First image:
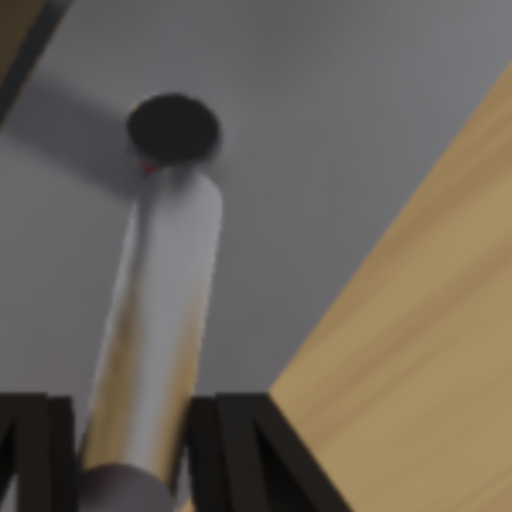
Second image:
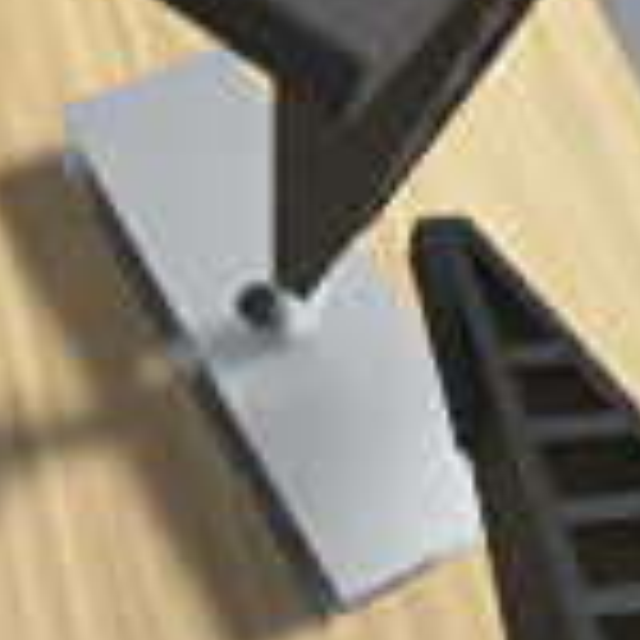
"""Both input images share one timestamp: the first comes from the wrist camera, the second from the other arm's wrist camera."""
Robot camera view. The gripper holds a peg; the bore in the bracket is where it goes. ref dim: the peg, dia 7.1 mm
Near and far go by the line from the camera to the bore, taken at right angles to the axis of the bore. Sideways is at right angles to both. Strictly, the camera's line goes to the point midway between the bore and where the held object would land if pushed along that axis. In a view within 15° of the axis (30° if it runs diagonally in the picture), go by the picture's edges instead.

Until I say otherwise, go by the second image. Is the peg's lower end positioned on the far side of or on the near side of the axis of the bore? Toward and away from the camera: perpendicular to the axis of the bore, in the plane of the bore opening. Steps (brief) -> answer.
The second image: leading end at (295, 313), bore at (261, 304)
The first image: leading end at (178, 202), bore at (171, 135)
Let g be the gap along the axis, d the offset away from the second image's camera, and s the offset to the right in the second image
s ≈ 5.2 mm
In the second image it looks 0.2 mm out along the axis: 0.48 g + 0.87 d - 0.02 s = 0.2
In the first image it looks 5.4 mm out along the axis: 0.55 g - 0.28 d + 0.78 s = 5.4
Solving: g = 2.0 mm, d = -0.8 mm
Answer: near side
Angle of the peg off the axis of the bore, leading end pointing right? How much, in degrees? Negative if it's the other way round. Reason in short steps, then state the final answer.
Leading end at (295, 313)
10 mm back along its center line: (305, 285)
If it were straight, that would be at (307, 282)
The difference has a component of 1.1 px left
At about 6.95 px/mm, that's 1.1 / 6.95 = 0.2 mm
Its rear end leans asin(0.2 / 10) = 1° that way, so its leading end points right
Answer: +1
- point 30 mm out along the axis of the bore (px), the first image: (148, 379)
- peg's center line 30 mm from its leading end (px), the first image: (130, 455)
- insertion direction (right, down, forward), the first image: [0.13, -0.54, 0.83]
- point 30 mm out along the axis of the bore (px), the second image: (296, 200)
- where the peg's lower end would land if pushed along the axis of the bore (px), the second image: (292, 319)
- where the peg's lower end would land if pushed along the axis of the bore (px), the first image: (180, 188)
